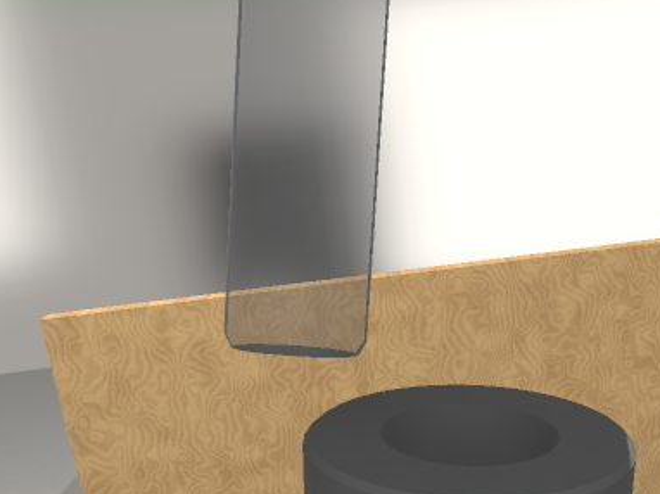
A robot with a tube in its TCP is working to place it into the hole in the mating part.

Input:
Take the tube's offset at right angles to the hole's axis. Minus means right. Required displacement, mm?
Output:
-11.9 mm
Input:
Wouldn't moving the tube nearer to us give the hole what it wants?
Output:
Yes
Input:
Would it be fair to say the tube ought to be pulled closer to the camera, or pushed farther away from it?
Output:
pulled
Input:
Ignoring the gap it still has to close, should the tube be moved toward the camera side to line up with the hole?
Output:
Yes
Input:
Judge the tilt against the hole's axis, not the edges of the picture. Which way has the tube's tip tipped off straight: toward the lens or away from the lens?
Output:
Toward the lens, by 10°.
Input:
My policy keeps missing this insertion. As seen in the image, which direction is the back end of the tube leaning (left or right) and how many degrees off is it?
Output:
Right, 4 degrees
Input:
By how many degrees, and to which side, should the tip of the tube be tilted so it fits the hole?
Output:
4° to the right
